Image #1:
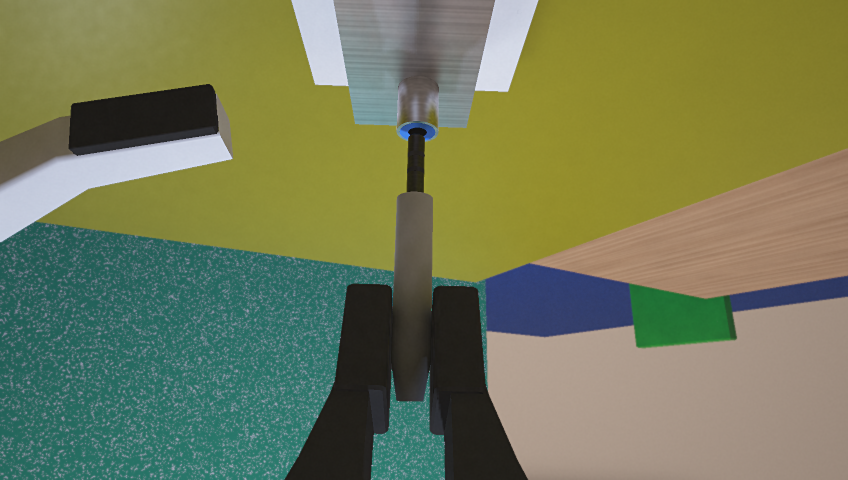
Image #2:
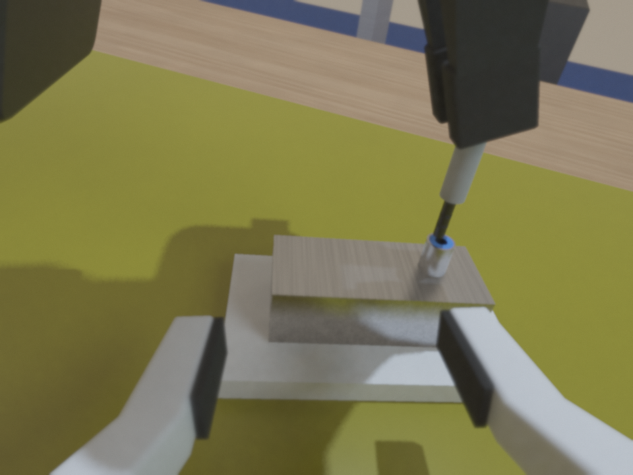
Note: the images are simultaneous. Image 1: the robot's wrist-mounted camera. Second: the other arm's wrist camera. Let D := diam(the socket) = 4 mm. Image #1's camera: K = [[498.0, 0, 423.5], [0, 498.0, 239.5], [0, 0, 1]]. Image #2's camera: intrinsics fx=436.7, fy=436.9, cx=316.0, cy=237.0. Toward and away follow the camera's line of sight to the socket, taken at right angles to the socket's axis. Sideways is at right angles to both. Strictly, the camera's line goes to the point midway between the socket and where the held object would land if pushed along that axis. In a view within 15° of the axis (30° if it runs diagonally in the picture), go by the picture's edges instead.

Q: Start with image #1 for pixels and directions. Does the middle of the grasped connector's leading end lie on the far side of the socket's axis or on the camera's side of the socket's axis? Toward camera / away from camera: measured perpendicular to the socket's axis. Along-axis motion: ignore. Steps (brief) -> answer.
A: Image #1: tip at [416, 136], socket at [417, 132]
Image #2: tip at [438, 236], socket at [441, 241]
Let g be the gap along the axis, d the offset away from image #1's camera, and s the offset to the right in image #1
s ≈ -0.2 mm
In image #1 it looks 0.8 mm out along the axis: 0.86 g + 0.5 d = 0.8
In image #2 it looks -1.4 mm across the axis (right is positive): 0.88 d - 0.47 s = -1.4
Solving: g = 1.9 mm, d = -1.7 mm
Final answer: Camera's side
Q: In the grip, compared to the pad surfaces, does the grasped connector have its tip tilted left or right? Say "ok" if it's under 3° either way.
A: ok
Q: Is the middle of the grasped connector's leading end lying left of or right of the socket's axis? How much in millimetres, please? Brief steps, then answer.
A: Tip at [416, 136], socket at [417, 132]
Gap along the axis ≈ 1.9 mm
Pushed straight in, it lands at [416, 128]
Its miss has a component of 0.8 px left
Scale that way ≈ 4.77 px/mm
Offset = 0.8 / 4.77 = 0.2 mm
Final answer: 0.2 mm left
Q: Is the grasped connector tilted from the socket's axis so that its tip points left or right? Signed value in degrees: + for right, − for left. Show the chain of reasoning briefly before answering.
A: Tip at [416, 136]
50 mm back along its center line: [410, 388]
If it were straight, that would be at [410, 388]
The difference has a component of 0.5 px left
At about 5.69 px/mm, that's 0.5 / 5.69 = 0.1 mm
Its back end leans asin(0.1 / 50) = 0° that way
Final answer: 0
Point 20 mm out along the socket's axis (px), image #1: [415, 221]
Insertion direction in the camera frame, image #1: [0.02, -0.95, 0.31]
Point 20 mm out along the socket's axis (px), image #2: [461, 184]
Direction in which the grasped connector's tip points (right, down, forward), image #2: [-0.12, 0.79, 0.60]
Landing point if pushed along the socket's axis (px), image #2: [436, 241]
